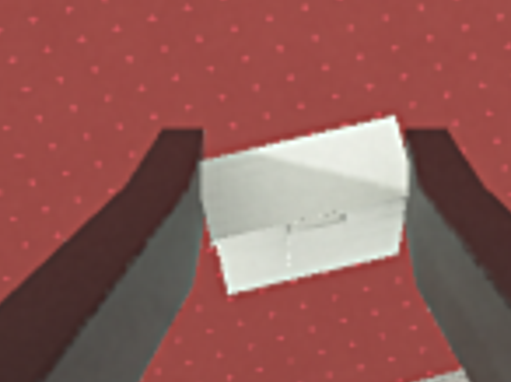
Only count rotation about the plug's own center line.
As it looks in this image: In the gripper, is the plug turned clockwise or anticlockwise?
anticlockwise
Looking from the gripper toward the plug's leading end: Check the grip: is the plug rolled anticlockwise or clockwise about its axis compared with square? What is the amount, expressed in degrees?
anticlockwise, 14 degrees
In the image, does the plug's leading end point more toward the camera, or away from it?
away
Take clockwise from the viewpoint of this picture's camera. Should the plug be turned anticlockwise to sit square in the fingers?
no
